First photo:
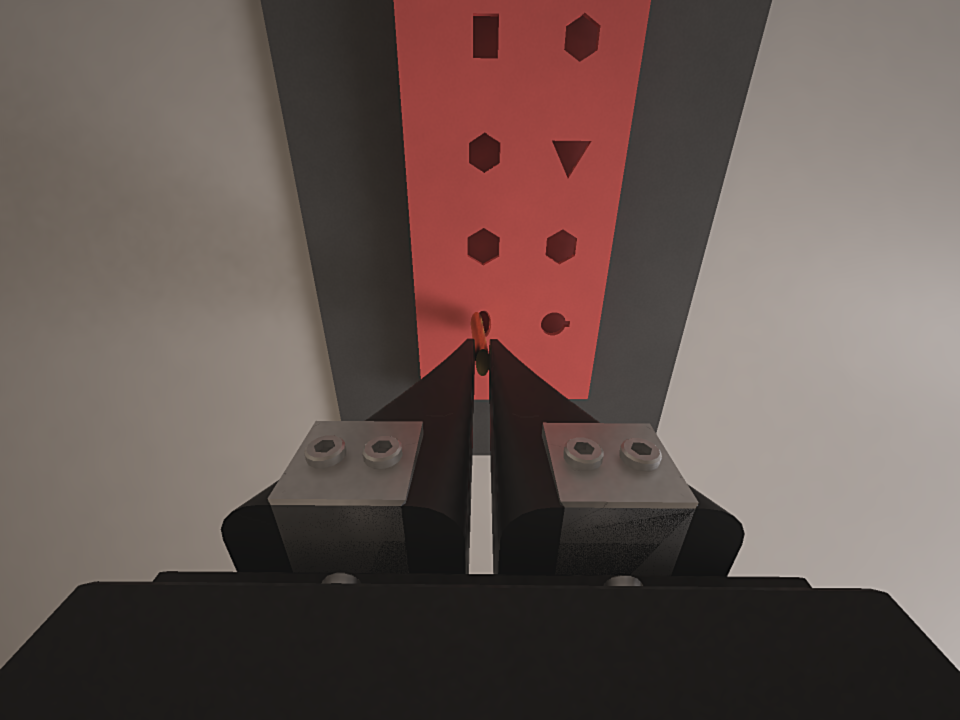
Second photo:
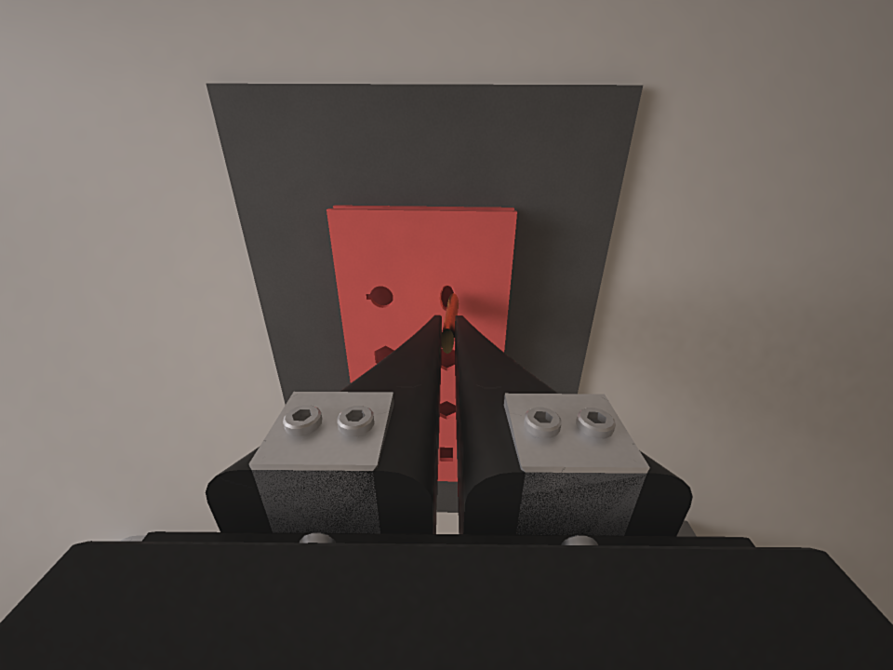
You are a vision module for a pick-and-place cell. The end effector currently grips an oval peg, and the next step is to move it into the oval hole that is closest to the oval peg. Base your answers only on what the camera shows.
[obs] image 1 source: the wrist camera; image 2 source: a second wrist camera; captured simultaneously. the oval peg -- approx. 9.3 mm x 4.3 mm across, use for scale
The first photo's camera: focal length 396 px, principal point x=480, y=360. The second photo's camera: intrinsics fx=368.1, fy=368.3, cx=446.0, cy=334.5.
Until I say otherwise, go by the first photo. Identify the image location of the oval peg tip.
x=476, y=323
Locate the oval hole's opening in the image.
x=482, y=324
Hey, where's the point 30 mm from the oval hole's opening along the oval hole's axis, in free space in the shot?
x=485, y=361
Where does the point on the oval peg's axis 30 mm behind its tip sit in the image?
x=482, y=361
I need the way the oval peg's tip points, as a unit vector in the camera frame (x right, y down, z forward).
[-0.07, -0.46, 0.88]
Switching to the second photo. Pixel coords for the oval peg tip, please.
x=453, y=304
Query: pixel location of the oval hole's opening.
x=447, y=298
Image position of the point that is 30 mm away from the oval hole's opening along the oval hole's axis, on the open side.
x=444, y=332
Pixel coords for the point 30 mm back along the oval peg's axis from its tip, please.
x=447, y=339
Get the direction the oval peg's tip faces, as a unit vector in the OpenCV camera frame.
[0.08, -0.46, 0.88]
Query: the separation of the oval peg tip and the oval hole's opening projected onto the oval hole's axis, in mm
2.7 mm
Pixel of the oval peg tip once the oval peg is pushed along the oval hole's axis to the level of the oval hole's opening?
x=453, y=301
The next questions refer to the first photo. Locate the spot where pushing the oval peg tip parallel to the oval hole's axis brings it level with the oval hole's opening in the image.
x=476, y=320
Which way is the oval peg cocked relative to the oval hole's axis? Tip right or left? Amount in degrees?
left, 3 deg
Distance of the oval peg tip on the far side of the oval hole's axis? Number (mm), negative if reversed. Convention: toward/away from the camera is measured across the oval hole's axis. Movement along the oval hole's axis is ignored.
-1.5
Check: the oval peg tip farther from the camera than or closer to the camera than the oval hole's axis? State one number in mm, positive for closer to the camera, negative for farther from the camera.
1.5
